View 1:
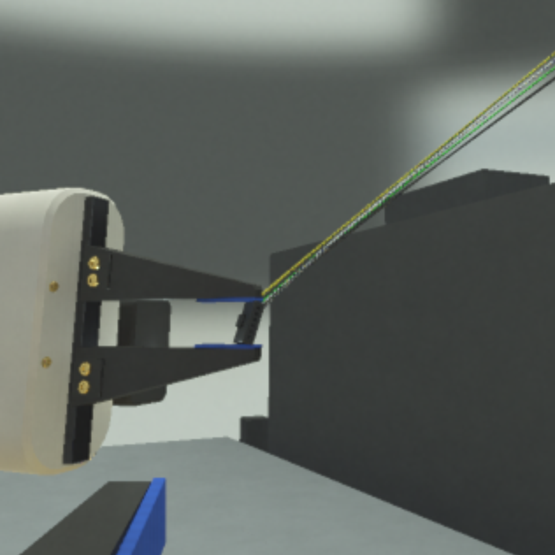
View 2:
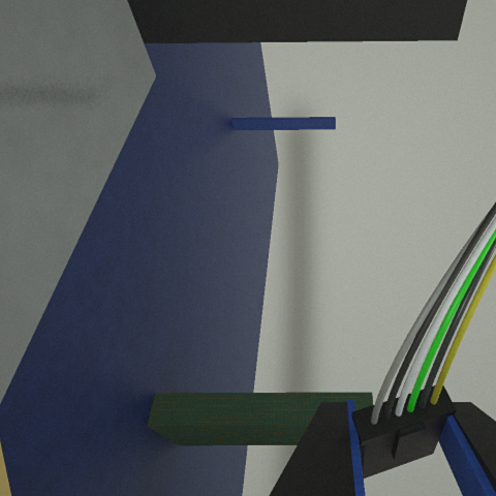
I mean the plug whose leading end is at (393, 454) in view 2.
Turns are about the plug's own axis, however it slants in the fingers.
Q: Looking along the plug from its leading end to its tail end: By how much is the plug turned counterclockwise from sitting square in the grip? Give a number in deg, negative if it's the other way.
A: -17

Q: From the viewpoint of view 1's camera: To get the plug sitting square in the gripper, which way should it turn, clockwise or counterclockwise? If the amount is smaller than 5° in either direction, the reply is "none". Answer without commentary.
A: Counterclockwise

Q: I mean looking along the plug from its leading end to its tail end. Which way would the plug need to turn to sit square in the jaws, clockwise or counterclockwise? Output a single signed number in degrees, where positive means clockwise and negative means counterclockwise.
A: -17

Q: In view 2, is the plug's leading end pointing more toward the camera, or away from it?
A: Away

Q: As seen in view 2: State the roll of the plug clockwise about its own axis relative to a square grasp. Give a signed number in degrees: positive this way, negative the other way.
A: -17
